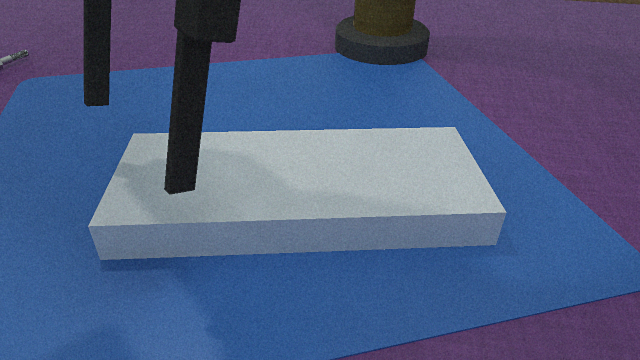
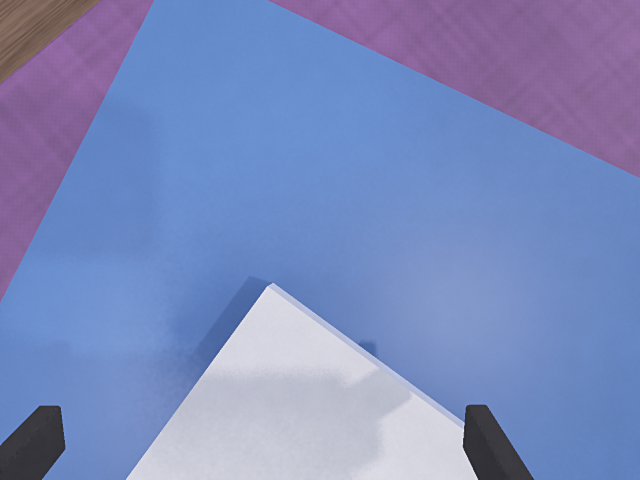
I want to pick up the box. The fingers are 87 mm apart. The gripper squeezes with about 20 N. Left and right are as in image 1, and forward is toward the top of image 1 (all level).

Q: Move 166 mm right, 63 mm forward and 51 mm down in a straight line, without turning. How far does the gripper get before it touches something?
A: About 115 mm
